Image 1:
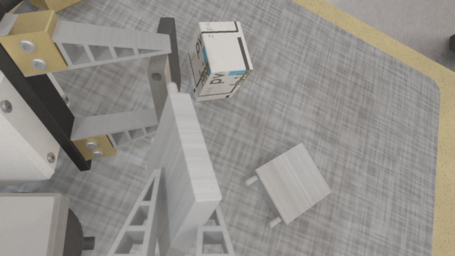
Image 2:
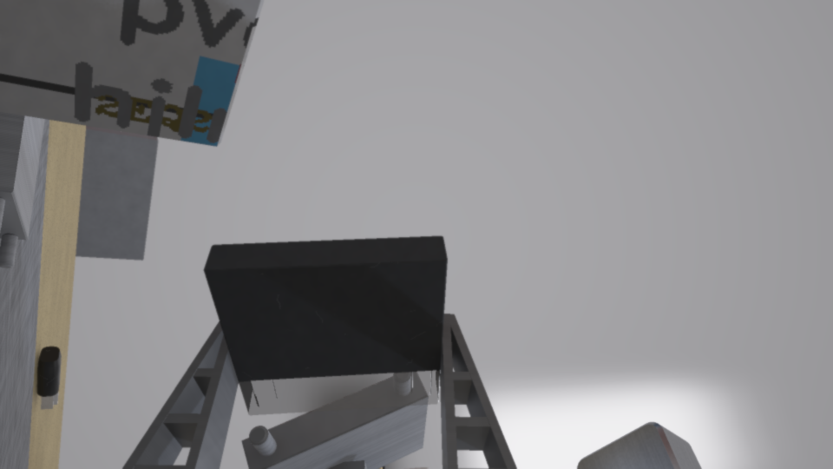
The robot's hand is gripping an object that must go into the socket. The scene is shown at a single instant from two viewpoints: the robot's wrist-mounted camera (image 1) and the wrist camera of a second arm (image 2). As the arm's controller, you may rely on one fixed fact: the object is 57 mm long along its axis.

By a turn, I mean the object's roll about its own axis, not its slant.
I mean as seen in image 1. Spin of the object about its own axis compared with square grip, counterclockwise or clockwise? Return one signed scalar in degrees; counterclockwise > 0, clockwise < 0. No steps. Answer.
-20
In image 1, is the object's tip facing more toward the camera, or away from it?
away
